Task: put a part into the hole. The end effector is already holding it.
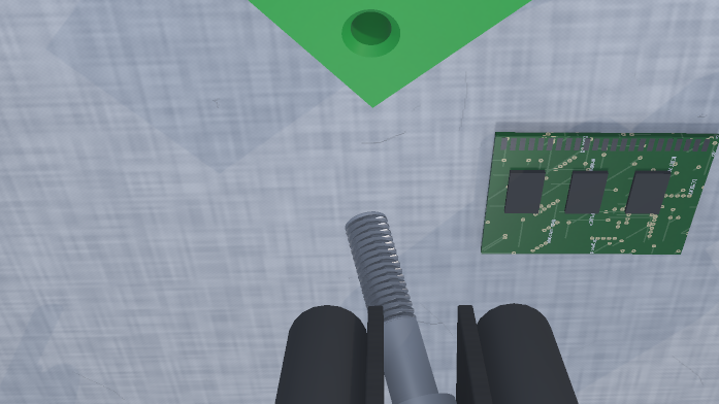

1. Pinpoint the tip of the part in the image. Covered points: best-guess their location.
(365, 222)
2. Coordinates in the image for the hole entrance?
(371, 33)
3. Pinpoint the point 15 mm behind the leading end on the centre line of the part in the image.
(393, 322)
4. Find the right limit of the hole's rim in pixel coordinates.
(391, 34)
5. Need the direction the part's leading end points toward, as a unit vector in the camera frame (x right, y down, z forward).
[-0.25, -0.84, 0.49]
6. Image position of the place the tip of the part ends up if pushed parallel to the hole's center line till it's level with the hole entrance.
(367, 46)
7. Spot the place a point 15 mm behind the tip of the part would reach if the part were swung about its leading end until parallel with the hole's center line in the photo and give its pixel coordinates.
(364, 310)
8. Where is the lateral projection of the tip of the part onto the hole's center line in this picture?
(370, 208)
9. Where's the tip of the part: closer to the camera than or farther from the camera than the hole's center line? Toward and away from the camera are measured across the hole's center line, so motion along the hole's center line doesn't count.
Farther
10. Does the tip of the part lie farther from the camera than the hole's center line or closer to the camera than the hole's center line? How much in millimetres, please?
2.6 mm farther
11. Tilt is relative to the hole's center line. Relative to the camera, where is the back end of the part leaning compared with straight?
Away from the camera
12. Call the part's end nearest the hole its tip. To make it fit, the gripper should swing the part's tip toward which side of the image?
Right
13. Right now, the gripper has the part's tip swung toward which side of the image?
Left
